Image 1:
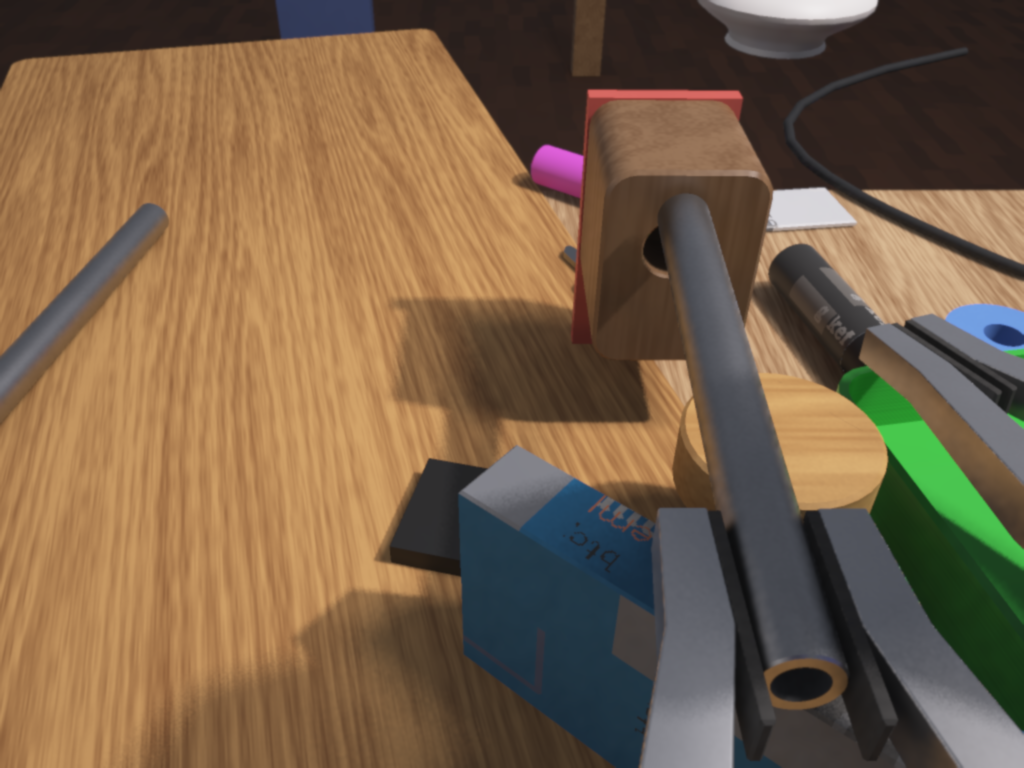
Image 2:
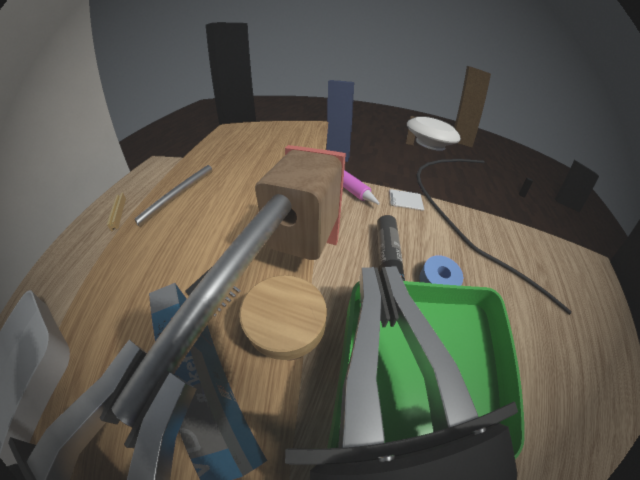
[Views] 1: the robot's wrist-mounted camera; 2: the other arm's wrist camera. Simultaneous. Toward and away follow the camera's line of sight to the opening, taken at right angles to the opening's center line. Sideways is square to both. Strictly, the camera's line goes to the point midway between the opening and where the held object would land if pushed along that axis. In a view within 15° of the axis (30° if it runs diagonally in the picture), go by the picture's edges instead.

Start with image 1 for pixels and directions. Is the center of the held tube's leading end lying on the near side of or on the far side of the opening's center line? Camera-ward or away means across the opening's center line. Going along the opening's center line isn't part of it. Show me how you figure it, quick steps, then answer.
Image 1: leading end at (683, 216), opening at (674, 249)
Image 2: leading end at (281, 203), opening at (284, 215)
Let g be the gap along the axis, d the offset away from image 1's camera, and s the offset to the right in image 1
s ≈ 4.3 mm
In image 1 it looks -6.7 mm out along the axis: 0.53 g + 0.85 d - 0.02 s = -6.7
In image 2 it looks -5.0 mm across the axis (right is positive): 0.8 d + 0.6 s = -5.0
Solving: g = 2.7 mm, d = -9.5 mm
So: near side
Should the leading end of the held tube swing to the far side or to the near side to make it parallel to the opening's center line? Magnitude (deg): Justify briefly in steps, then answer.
If it were straight, the held tube would be seen about 30° from end-on
It's seen about 29° from end-on
Its tail end leans 30 - 29 = 1° to the near side, so its leading end points to the far side
So: 1 degree to the near side
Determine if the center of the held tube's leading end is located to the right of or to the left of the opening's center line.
right
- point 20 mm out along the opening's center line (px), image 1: (688, 295)
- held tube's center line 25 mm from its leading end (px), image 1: (697, 273)
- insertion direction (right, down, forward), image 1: [-0.01, -0.63, 0.78]
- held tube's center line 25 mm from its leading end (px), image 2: (256, 233)
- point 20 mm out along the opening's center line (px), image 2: (268, 238)
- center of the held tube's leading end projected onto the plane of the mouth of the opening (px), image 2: (283, 201)
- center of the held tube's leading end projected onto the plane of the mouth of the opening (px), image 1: (681, 211)
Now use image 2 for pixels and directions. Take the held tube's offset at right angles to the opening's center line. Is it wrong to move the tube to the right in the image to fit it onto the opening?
No
